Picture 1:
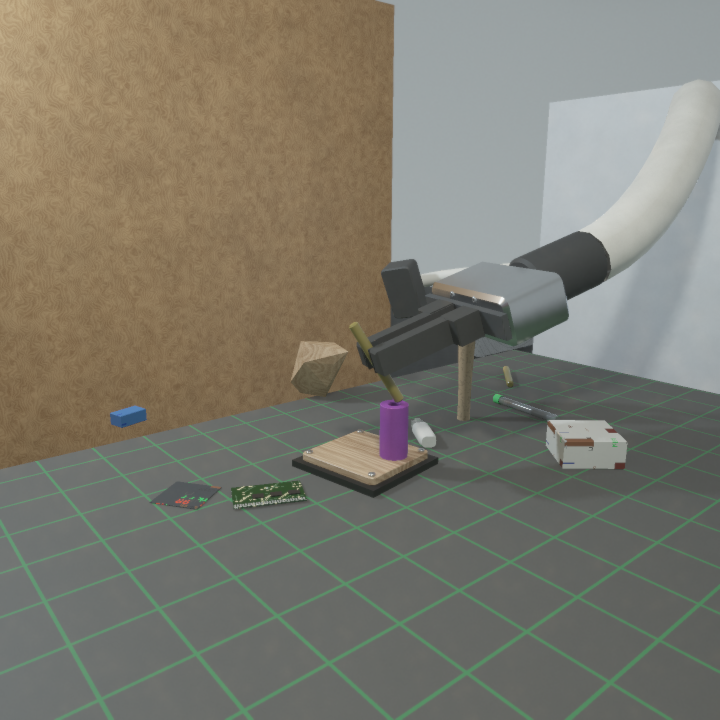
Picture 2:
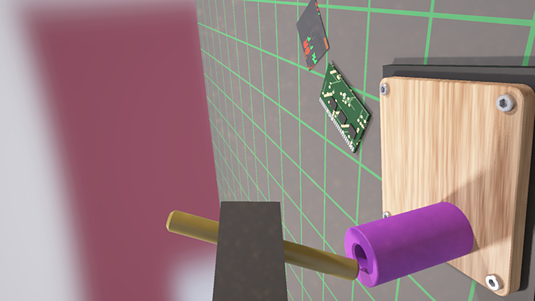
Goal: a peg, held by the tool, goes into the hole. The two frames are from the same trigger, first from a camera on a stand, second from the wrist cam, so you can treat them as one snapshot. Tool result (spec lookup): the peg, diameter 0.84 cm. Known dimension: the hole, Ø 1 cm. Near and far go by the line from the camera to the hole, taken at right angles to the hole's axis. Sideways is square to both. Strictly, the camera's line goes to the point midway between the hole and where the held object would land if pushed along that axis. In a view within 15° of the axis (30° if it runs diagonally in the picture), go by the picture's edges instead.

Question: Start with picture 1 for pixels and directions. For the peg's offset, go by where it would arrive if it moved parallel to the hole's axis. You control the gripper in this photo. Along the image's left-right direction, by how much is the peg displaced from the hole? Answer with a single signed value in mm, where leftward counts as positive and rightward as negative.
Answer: -5 mm

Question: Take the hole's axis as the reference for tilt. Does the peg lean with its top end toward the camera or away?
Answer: toward

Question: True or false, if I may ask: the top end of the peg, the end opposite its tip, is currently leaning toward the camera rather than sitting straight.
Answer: True

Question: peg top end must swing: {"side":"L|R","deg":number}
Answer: {"side":"R","deg":31}

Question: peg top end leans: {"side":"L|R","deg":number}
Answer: {"side":"L","deg":31}
